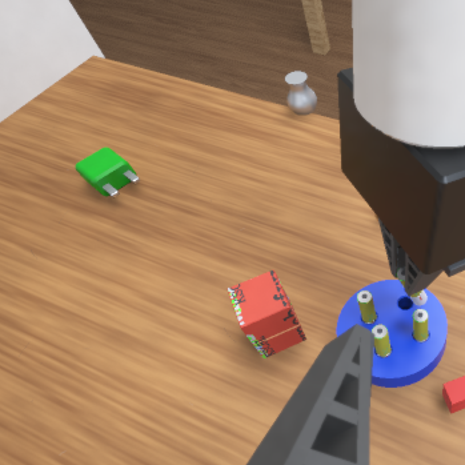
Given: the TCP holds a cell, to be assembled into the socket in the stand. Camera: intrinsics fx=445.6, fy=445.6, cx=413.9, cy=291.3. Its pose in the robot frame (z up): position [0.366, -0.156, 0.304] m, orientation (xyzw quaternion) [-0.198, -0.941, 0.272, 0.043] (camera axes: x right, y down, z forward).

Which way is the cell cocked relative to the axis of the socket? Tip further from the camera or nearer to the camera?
Further
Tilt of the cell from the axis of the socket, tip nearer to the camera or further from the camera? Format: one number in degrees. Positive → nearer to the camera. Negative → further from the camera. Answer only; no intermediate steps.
-8
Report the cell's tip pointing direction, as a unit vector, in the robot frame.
[-0.26, -0.05, -0.97]
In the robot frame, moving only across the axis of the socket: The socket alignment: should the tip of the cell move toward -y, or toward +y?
-y
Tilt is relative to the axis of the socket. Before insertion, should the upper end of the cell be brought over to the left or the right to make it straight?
right
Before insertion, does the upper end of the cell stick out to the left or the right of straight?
left
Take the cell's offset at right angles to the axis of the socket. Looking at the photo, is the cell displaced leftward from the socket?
No
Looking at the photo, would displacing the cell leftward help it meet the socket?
Yes
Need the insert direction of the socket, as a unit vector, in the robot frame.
[0.00, 0.00, -1.00]
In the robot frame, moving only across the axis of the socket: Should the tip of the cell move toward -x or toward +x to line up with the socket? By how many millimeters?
+x, 9 mm
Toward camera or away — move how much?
4 mm away from the camera.
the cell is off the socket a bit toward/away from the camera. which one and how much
toward, 4 mm
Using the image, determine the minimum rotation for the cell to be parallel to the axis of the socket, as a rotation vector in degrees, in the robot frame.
[3, -15, 0]
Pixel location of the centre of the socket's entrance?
(405, 302)
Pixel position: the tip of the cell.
(420, 299)
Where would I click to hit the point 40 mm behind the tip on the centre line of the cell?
(405, 276)
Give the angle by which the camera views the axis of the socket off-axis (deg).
31°
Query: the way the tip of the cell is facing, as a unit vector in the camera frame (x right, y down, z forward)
[0.24, 0.38, 0.89]
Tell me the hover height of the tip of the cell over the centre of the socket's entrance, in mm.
11 mm
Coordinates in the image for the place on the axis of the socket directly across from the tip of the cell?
(404, 294)
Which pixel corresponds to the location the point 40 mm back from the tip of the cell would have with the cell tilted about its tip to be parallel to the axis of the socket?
(419, 266)
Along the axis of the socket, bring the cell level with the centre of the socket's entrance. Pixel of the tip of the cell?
(420, 306)
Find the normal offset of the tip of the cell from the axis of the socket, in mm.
12 mm
